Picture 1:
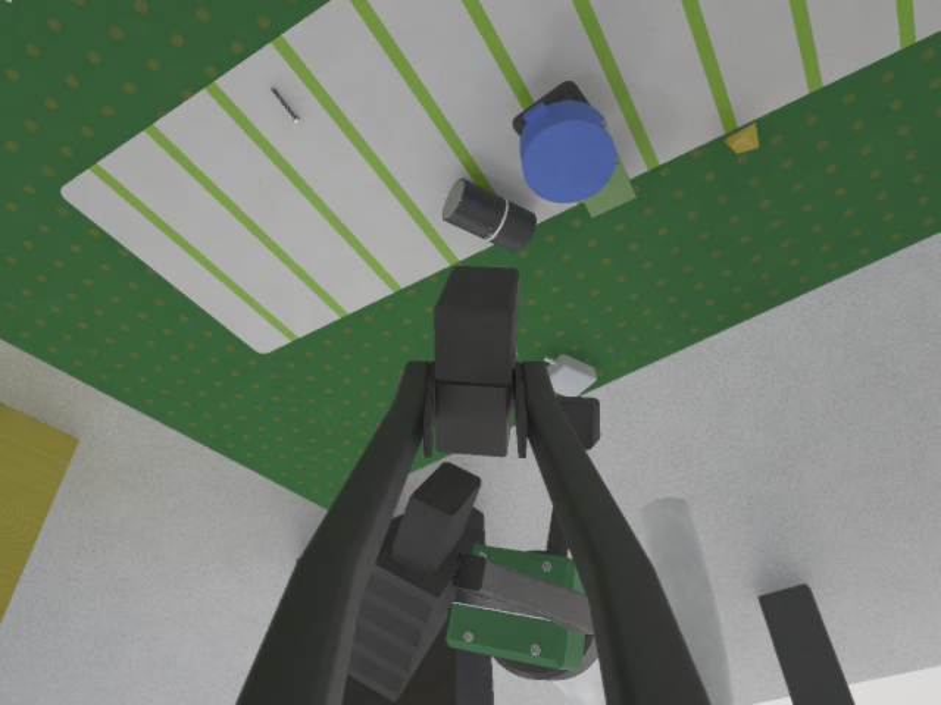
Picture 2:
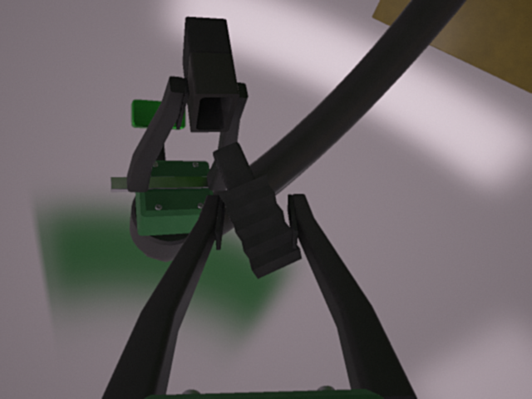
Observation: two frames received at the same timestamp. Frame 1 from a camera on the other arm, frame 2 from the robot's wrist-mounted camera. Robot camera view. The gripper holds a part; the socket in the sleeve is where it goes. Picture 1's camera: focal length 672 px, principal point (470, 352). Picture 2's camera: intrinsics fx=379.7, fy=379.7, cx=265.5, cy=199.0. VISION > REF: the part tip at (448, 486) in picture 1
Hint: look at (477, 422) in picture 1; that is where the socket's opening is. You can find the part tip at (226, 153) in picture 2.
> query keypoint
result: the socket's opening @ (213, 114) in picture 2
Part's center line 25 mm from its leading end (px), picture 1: (425, 548)
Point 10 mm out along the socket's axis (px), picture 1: (477, 447)
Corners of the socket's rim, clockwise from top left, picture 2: (200, 97), (233, 97), (224, 129), (195, 130)
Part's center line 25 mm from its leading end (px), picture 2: (244, 193)
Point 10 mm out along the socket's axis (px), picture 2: (215, 131)
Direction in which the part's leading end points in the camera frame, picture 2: [-0.41, -0.91, 0.09]
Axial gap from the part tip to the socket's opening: 15.1 mm
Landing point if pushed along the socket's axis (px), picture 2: (222, 129)
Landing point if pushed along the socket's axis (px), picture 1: (448, 447)

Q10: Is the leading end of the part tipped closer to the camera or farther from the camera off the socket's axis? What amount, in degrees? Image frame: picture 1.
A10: 5° farther

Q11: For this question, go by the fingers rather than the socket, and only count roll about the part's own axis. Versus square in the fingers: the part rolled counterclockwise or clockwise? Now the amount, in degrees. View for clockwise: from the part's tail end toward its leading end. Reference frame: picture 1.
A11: 2° clockwise

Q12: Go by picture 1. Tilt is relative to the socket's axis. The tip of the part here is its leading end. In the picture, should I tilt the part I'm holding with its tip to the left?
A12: Yes

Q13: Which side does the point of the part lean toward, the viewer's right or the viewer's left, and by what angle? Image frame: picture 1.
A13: The viewer's right, 18°

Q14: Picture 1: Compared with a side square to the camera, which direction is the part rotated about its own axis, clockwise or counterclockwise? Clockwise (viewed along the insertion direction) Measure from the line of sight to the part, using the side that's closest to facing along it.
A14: Counterclockwise

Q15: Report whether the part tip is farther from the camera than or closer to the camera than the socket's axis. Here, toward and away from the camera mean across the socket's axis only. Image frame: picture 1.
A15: Closer

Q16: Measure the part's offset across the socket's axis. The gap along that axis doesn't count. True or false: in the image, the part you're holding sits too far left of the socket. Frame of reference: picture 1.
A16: True

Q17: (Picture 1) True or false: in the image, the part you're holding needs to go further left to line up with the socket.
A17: False

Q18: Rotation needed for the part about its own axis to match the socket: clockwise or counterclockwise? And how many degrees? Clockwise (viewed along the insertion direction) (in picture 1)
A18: 14° clockwise

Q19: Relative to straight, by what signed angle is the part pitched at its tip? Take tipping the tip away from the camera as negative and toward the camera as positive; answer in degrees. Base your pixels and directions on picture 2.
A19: +11°

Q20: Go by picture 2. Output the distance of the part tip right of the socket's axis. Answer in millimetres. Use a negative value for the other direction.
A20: 4.1

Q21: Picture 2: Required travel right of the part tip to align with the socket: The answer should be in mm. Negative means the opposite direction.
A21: -4.1
